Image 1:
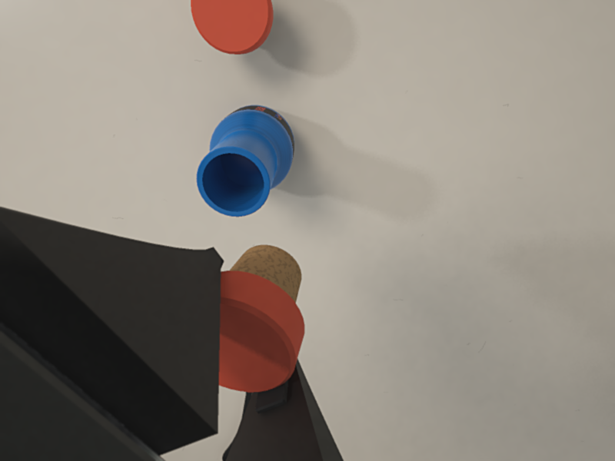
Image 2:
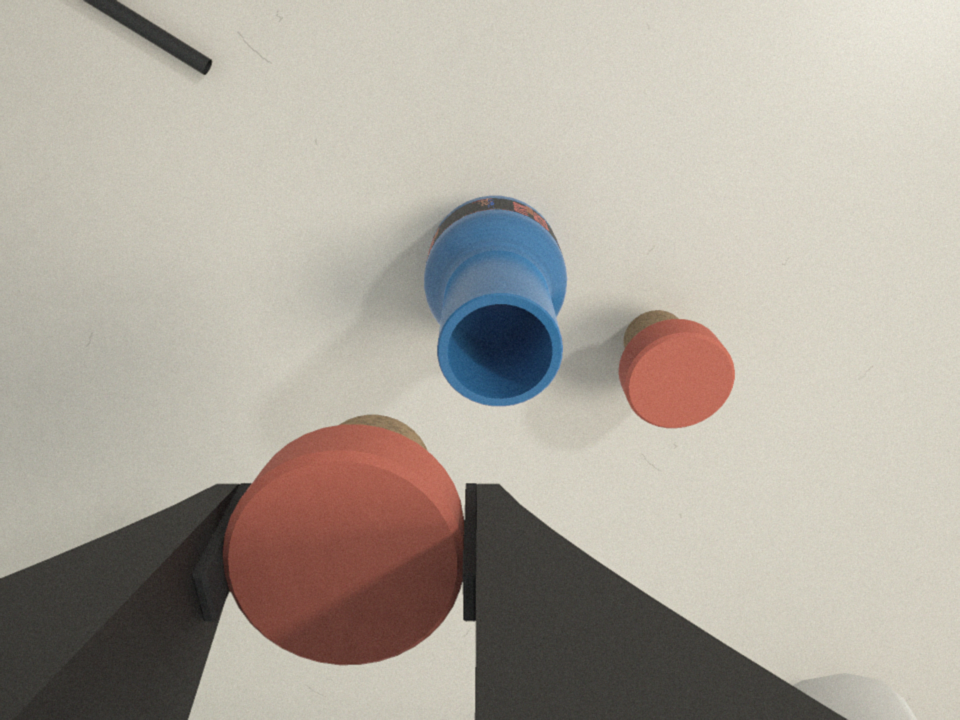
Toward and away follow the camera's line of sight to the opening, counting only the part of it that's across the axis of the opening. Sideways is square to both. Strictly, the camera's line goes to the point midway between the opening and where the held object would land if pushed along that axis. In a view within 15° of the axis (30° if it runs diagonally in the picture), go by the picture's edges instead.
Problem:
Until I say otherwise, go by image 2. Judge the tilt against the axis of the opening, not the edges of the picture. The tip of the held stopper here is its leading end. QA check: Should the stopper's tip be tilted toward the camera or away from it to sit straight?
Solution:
The tip should be tilted 12° toward the camera.
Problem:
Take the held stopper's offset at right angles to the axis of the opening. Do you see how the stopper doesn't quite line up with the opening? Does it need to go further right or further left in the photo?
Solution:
It needs to go further right.
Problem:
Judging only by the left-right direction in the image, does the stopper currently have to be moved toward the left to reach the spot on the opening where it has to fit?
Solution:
No
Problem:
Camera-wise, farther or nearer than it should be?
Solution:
Farther
